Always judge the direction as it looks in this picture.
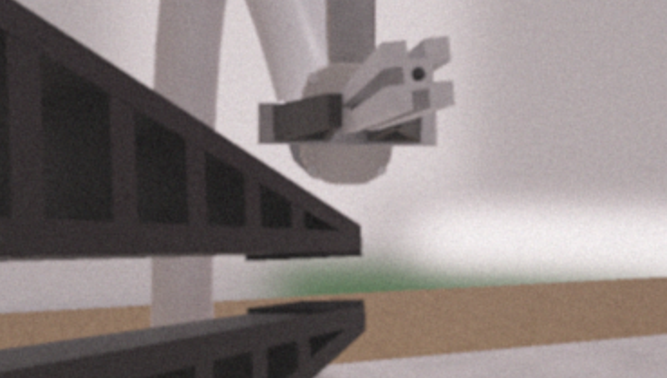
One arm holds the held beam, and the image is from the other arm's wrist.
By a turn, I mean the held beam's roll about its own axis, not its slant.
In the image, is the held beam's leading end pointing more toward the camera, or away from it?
Toward
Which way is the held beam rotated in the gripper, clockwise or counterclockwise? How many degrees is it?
Counterclockwise, 7°
